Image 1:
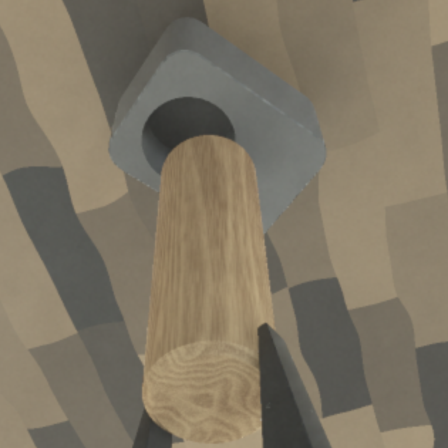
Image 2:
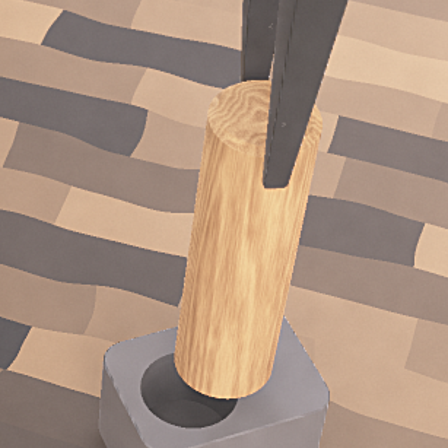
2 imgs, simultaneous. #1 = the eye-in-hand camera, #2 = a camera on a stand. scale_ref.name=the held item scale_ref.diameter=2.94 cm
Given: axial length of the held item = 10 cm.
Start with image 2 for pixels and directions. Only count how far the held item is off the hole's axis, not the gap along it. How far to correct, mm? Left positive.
8.7 mm
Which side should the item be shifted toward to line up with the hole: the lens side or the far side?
the lens side
